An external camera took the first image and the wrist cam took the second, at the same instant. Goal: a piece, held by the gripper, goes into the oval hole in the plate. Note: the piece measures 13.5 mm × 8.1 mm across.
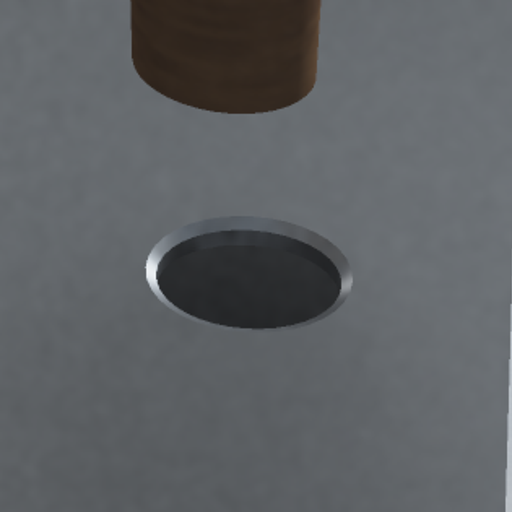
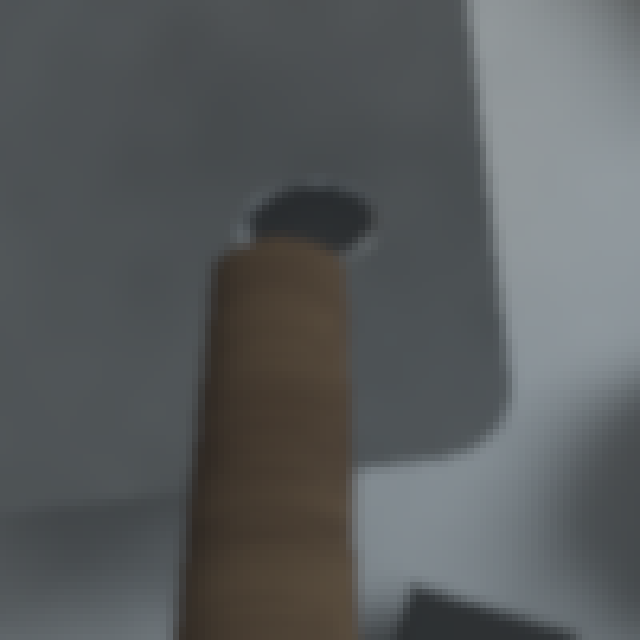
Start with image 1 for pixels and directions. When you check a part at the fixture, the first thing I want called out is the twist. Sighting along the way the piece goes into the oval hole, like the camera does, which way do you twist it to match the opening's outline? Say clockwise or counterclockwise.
counterclockwise
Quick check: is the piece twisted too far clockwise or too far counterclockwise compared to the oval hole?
clockwise
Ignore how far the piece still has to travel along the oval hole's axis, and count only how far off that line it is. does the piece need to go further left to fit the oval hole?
no
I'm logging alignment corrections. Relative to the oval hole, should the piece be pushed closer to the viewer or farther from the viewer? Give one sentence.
It should be pushed closer to the viewer.
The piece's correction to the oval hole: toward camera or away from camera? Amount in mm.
Toward camera, 4.0 mm.
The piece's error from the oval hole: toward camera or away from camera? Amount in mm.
Away from camera, 4.0 mm.
